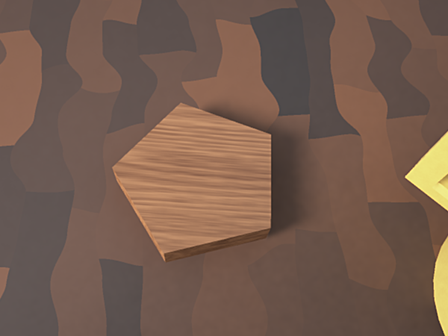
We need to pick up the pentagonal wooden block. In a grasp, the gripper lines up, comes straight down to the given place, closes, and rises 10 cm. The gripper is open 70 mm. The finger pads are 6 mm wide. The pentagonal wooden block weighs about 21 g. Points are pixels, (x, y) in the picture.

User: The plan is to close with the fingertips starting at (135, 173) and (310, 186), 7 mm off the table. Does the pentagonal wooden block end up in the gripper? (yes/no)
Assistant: no
